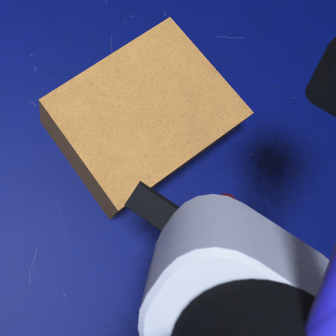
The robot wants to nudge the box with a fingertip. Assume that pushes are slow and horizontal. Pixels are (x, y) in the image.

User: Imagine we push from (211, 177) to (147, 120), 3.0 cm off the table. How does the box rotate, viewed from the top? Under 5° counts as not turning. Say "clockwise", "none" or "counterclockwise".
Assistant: none
